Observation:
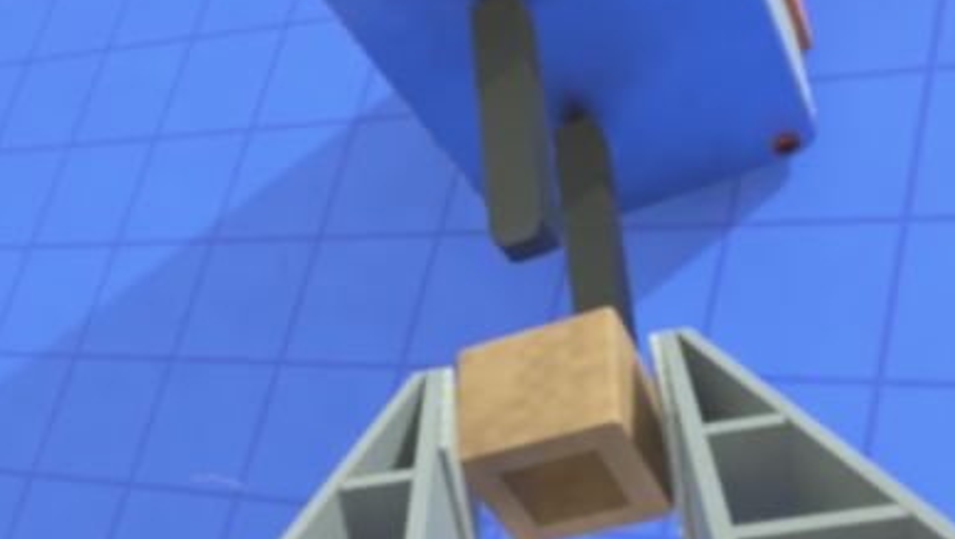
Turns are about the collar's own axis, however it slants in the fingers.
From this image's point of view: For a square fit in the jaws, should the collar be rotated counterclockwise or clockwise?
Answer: Clockwise
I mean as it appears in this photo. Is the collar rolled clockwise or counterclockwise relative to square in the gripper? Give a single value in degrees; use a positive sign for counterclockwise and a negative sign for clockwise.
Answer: 15
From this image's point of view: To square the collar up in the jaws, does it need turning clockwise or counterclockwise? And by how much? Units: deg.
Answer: Clockwise, 15 degrees
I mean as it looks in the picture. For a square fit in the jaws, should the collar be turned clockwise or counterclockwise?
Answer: Clockwise
